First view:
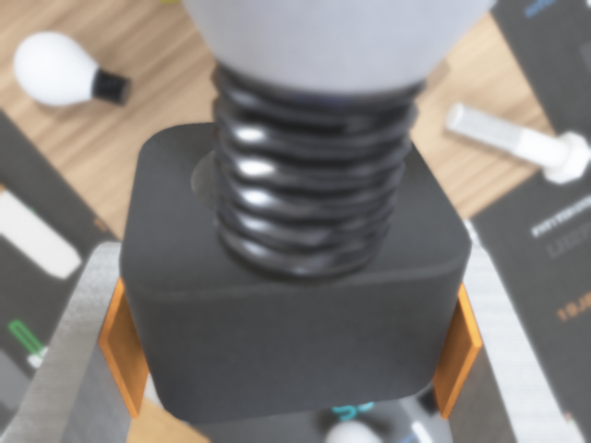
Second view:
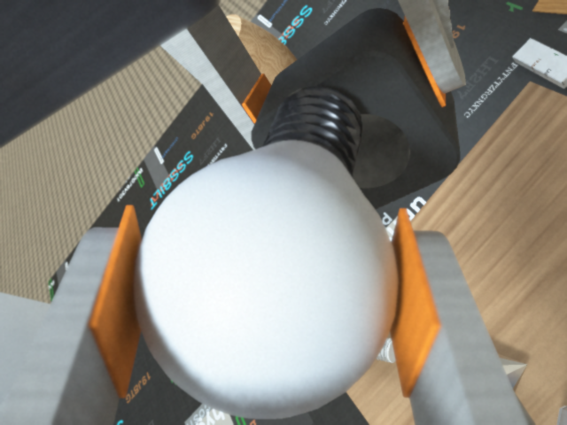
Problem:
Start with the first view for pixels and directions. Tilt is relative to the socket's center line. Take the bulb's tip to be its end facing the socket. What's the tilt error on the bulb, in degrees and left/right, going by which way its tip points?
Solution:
5° left
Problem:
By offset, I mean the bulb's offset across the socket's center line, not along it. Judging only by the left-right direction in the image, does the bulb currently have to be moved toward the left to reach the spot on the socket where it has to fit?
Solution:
Yes
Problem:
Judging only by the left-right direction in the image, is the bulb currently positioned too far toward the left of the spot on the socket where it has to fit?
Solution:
No
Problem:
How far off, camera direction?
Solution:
11 mm too close to the camera.
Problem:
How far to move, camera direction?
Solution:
11 mm away from the camera.
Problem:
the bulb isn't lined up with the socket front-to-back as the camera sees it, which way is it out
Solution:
forward, toward the camera
